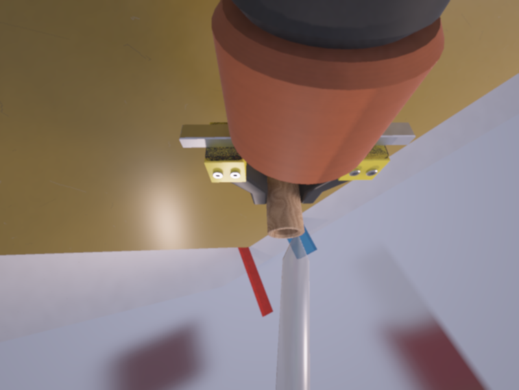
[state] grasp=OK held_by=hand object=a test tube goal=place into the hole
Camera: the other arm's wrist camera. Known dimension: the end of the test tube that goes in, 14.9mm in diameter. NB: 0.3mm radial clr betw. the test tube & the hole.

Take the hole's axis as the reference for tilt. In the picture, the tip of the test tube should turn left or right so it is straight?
left
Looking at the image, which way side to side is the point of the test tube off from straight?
Right
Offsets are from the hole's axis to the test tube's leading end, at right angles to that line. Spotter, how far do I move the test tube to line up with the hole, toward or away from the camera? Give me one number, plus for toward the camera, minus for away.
-3 mm
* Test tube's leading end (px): (296, 237)
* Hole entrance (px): (285, 233)
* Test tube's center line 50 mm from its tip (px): (293, 337)
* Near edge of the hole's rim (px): (285, 229)
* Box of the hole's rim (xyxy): [273, 229, 298, 237]
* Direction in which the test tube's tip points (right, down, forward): [0.11, -0.88, 0.46]
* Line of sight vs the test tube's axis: 73.7 deg
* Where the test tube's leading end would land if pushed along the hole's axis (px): (295, 231)
